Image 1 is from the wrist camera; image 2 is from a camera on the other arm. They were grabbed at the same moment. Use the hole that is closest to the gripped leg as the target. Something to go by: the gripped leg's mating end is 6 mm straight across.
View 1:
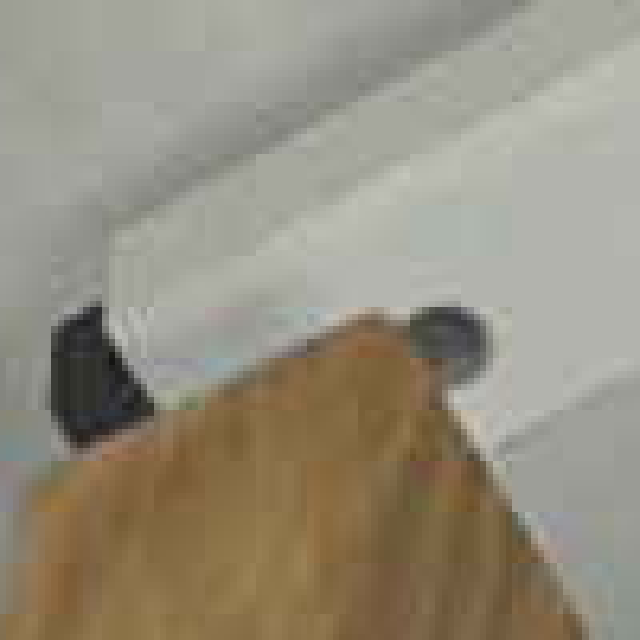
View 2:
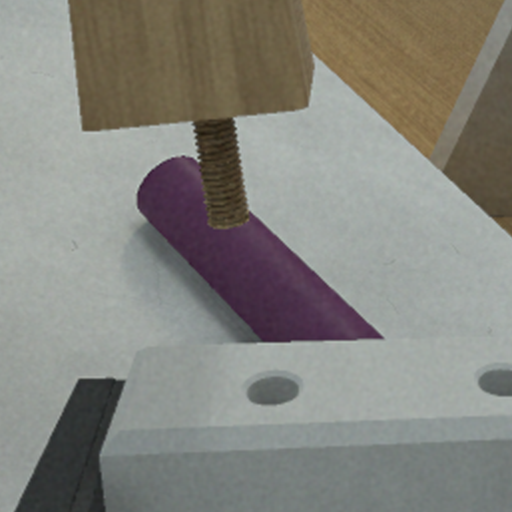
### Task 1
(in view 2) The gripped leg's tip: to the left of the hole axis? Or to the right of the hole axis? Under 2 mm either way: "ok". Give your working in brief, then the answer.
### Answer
Tip at [229, 221], hole at [272, 387]
Gap along the axis ≈ 22.7 mm
Pushed straight in, it lands at [236, 358]
Its miss has a component of 34.5 px to the left
Scale that way ≈ 6.95 px/mm
Offset = 34.5 / 6.95 = 5.0 mm
Answer: Left
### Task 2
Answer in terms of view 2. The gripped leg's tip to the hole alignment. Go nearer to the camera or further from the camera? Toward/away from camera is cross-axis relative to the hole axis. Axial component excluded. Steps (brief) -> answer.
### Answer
View 2: tip at [229, 221], hole at [272, 387]
View 1: tip at [334, 441], hole at [443, 354]
Let g be the gap along the axis, d the offset away from view 2's camera, and s the offset to the right in view 2
s ≈ -5.0 mm
In view 2 it looks 23.5 mm out along the axis: 0.83 g + 0.56 d + 0.01 s = 23.5
In view 1 it looks 5.0 mm out along the axis: 0.43 g - 0.8 d - 0.43 s = 5.0
Solving: g = 22.6 mm, d = 8.6 mm
Answer: Nearer
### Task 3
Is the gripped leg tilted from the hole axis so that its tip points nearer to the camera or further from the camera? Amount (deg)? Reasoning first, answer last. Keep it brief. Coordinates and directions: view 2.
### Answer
Tip at [229, 221]
30 mm back along its center line: [196, 12]
If it were straight, that would be at [218, 14]
The difference has a component of 4.0 px further from the camera
At about 1.71 px/mm, that's 4.0 / 1.71 = 2.3 mm
Its tail end leans asin(2.3 / 30) = 4° that way, so its tip points nearer to the camera
Answer: 4 degrees nearer
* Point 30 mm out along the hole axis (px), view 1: [468, 537]
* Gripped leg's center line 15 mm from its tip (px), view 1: [312, 541]
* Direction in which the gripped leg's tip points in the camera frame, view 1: [0.03, -0.39, 0.92]
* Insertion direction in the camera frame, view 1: [-0.09, -0.40, 0.91]
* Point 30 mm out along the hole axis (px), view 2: [265, 196]
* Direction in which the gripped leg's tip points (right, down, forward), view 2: [0.08, 0.95, 0.30]
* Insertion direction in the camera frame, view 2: [-0.03, 0.93, 0.36]
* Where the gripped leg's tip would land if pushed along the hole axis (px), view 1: [326, 309]
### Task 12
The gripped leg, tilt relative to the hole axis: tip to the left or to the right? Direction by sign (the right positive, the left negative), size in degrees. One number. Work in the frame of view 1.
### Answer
7
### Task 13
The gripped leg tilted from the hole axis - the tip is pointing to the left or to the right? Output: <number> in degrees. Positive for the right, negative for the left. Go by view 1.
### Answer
7
